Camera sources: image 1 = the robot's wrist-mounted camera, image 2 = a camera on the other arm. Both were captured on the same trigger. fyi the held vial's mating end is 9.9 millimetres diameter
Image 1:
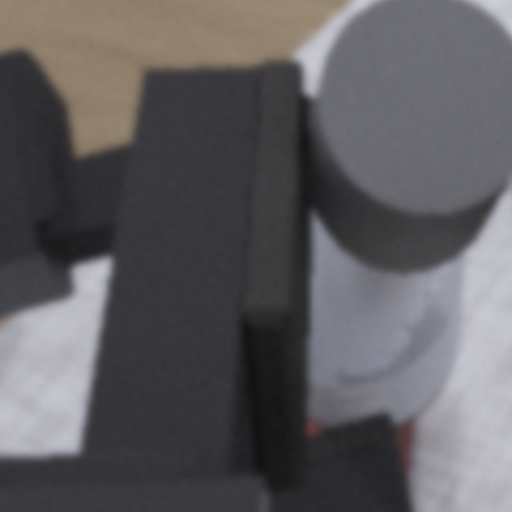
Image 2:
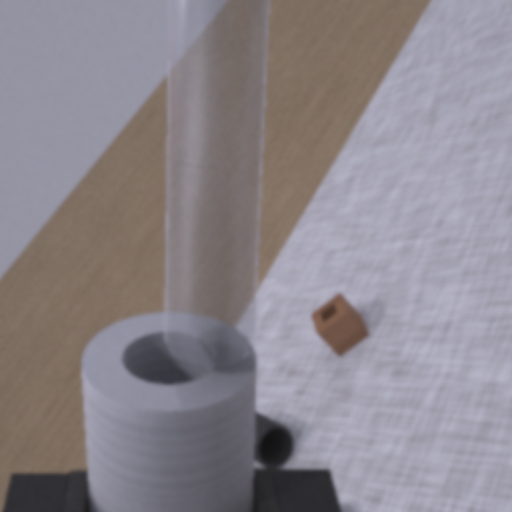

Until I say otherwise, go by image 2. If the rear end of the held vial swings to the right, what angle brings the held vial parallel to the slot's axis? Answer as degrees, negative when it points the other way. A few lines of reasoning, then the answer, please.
Tip at [209, 347]
30 mm back along its center line: [216, 78]
If it were straight, that would be at [210, 84]
The difference has a component of 7.0 px to the right
At about 10.02 px/mm, that's 7.0 / 10.02 = 0.7 mm
Its rear end leans asin(0.7 / 30) = 1° that way, so its tip points to the left
So: -1

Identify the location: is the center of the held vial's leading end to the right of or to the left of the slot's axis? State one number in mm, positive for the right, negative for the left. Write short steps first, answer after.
Tip at [209, 347], slot at [169, 356]
Gap along the axis ≈ 1.4 mm
Pushed straight in, it lands at [209, 358]
Its miss has a component of 39.7 px to the right
Scale that way ≈ 8.91 px/mm
Offset = 39.7 / 8.91 = 4.5 mm
So: +4.5

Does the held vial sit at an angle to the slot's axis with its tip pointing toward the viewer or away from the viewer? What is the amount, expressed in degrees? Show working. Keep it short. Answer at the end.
If it were straight, the held vial would be seen about 57° from end-on
It's seen about 63° from end-on
Its rear end leans 63 - 57 = 6° away from the viewer, so its tip points toward the viewer
So: 6° toward

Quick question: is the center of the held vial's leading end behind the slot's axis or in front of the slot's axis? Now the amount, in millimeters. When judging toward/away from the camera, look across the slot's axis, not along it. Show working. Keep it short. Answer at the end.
Tip at [209, 347], slot at [169, 356]
Gap along the axis ≈ 1.4 mm
Pushed straight in, it lands at [209, 358]
Its miss has a component of 2.0 px toward the viewer
Scale that way ≈ 5.02 px/mm
Offset = 2.0 / 5.02 = 0.4 mm
So: 0.4 mm in front
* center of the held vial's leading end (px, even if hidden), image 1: [354, 310]
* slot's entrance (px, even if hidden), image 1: [348, 256]
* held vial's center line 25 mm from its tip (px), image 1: [378, 240]
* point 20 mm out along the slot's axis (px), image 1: [337, 197]
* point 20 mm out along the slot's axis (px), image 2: [167, 191]
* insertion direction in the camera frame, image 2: [0.01, 0.94, 0.35]
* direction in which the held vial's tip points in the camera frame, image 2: [-0.01, 0.97, 0.26]
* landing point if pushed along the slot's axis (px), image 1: [355, 314]
